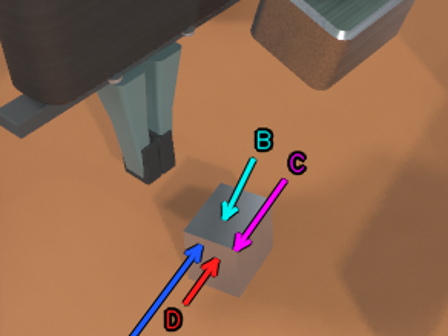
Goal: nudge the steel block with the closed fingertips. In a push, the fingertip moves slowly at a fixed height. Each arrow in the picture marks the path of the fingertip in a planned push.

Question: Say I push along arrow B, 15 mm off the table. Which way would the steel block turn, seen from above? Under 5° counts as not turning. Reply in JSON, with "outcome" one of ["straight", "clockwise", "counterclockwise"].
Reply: {"outcome": "counterclockwise"}
